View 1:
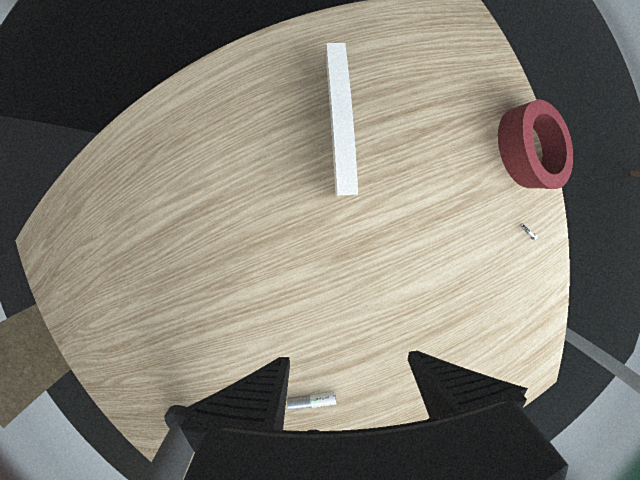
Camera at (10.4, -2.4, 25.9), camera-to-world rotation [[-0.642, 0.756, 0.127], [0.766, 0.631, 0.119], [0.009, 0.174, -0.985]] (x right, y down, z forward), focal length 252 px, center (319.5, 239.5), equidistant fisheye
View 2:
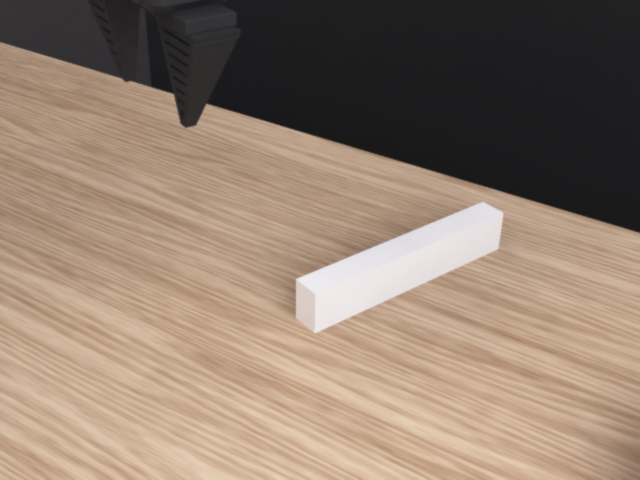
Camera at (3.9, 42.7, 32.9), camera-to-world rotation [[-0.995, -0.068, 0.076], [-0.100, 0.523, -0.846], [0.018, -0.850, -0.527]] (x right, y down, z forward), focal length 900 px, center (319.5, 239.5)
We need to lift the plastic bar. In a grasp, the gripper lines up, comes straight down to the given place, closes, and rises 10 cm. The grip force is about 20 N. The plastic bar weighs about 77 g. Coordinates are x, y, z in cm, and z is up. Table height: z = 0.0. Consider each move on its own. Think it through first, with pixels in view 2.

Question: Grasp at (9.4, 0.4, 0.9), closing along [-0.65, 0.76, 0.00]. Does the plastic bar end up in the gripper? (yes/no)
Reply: Open fingertips: (263, 294) and (317, 345)
Their height above the table: 0.9 cm
Way in: clear.
Between the pads: nothing. They close 0.8 cm to the side of it.
Answer: no

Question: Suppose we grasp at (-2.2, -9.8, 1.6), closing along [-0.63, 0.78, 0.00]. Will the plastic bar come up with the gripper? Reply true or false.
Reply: Open fingertips: (451, 214) and (510, 253)
Their height above the table: 1.6 cm
Way in: clear.
The fingers overlap it by 1.2 cm from their tips.
Width at the pads: 1.8 cm
Once gripped, the pads press on it head-on.
Weight: about 77 g
Center of mass: (404, 262), 6.4 cm horizontally from the middle of where it's gripped
The pads can hold that.
Answer: true

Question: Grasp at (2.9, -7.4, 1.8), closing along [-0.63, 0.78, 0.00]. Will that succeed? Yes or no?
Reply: Open fingertips: (376, 225) and (431, 266)
Their height above the table: 1.8 cm
Way in: clear.
The fingers overlap it by 1.1 cm from their tips.
Width at the pads: 2.0 cm
Once gripped, the pads press on it about 5° from head-on.
Weight: about 77 g
Center of mass: (404, 262), 0.9 cm horizontally from the middle of where it's gripped
The pads can hold that.
Answer: Yes

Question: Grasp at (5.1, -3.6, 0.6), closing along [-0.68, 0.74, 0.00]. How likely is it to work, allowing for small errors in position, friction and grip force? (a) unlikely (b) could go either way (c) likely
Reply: Open fingertips: (337, 269) and (397, 313)
Their height above the table: 0.6 cm
Way in: clear.
The fingers overlap it by 2.3 cm from their tips.
Width at the pads: 1.8 cm
Once gripped, the pads press on it head-on.
Weight: about 77 g
Center of mass: (404, 262), 3.2 cm horizontally from the middle of where it's gripped
The pads can hold that.
Answer: c
